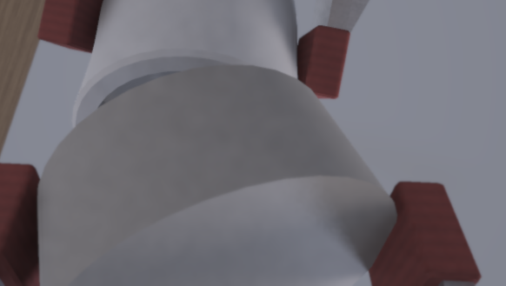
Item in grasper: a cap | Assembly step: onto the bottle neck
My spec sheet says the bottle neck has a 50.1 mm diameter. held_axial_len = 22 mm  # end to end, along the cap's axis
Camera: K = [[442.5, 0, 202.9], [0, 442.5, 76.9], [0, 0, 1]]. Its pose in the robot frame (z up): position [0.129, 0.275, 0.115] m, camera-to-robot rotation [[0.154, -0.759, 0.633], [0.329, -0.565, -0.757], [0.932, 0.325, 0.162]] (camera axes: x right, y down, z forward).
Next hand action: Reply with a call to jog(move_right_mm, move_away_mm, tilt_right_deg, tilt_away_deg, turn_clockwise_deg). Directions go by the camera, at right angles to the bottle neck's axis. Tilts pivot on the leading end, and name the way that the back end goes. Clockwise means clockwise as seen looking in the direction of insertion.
jog(-1.9, 2.7, -20, 2, 0)
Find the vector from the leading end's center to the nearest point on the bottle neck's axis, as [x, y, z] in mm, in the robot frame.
[-0.6, -3.0, -1.0]
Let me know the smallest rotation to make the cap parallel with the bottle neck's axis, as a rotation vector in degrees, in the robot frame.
[-3, -18, 8]
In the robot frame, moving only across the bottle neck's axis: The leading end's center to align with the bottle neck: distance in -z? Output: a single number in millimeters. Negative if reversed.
+1.0
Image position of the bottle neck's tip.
(187, 142)
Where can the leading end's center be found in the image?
(193, 179)
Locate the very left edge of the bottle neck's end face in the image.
(76, 132)
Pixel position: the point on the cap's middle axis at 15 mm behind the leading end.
(218, 250)
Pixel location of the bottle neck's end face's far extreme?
(182, 203)
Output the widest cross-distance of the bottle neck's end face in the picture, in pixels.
225
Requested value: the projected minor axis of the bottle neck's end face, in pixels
146
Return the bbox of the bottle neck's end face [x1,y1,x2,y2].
[75, 56, 300, 203]
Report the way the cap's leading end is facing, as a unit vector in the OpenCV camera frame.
[-0.30, -0.63, 0.72]
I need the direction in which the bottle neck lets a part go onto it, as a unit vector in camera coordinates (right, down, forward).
[0.05, -0.67, 0.74]
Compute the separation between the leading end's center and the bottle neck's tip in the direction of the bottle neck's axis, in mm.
11.2
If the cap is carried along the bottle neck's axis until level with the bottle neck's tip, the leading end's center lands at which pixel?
(197, 135)
